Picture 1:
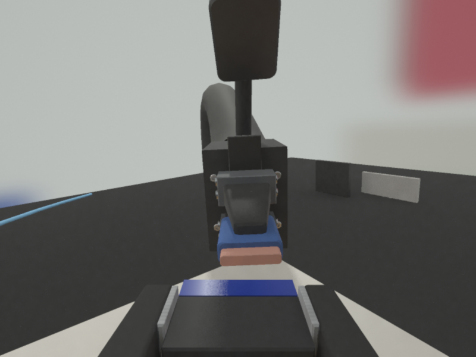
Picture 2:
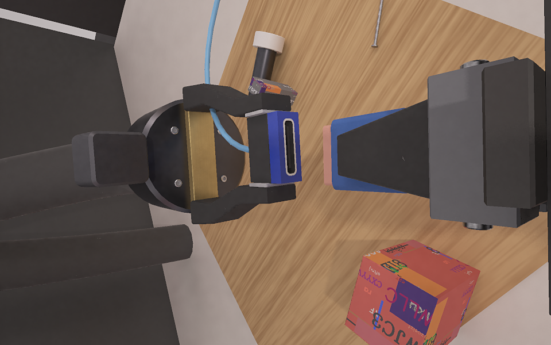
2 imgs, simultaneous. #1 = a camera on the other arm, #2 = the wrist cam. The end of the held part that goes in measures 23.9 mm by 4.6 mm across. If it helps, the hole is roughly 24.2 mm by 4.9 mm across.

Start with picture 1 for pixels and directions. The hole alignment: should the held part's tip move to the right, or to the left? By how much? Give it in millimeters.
4.9 mm left
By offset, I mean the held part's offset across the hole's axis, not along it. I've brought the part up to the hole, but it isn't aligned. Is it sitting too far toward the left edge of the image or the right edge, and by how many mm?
The right edge, 4.9 mm
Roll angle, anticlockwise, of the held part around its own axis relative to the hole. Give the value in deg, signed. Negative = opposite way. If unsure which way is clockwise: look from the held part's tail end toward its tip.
-3
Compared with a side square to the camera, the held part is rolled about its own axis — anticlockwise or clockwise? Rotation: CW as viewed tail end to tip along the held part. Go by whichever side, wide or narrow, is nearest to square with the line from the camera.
anticlockwise
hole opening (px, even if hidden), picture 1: (238, 298)
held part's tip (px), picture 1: (250, 260)
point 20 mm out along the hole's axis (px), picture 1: (238, 263)
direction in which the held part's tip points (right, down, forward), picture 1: [0.00, 0.23, -0.97]
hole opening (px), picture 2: (289, 147)
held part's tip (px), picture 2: (326, 155)
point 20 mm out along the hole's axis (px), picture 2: (323, 143)
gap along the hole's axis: 21.7 mm
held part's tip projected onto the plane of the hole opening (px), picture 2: (290, 157)
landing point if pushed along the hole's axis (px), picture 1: (254, 298)
